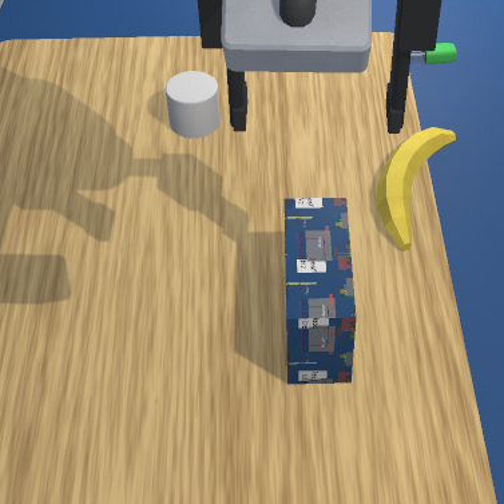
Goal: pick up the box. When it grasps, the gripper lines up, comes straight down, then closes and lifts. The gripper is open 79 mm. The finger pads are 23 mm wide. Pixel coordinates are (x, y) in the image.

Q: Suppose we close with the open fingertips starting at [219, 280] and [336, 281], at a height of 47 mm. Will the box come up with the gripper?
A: No.
